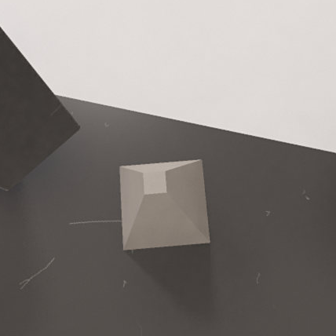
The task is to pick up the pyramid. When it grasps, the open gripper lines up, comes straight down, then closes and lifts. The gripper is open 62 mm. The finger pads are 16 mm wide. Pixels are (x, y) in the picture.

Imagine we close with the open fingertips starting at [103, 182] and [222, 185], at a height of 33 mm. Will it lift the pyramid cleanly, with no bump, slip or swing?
Yes.
